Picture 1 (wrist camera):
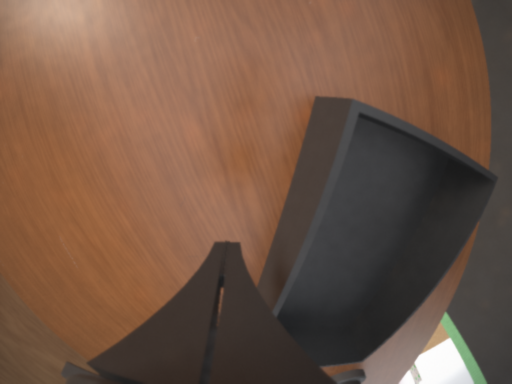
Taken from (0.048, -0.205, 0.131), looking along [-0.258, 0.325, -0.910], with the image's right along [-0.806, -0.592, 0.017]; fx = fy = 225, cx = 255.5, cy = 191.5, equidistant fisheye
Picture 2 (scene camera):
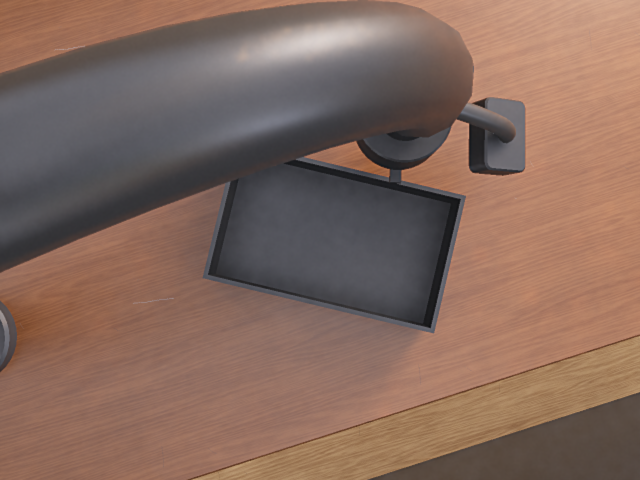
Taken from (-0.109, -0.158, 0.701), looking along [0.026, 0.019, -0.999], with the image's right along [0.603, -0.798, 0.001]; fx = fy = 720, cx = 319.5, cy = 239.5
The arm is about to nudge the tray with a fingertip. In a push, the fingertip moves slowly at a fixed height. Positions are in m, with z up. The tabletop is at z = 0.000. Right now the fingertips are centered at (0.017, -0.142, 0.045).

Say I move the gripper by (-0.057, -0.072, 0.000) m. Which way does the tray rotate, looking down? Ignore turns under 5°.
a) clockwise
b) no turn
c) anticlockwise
a

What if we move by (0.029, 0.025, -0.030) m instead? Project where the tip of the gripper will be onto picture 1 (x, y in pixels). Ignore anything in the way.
(172, 220)

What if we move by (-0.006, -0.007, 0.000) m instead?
(246, 244)

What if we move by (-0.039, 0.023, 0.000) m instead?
(262, 299)

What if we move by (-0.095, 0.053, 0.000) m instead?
(295, 340)
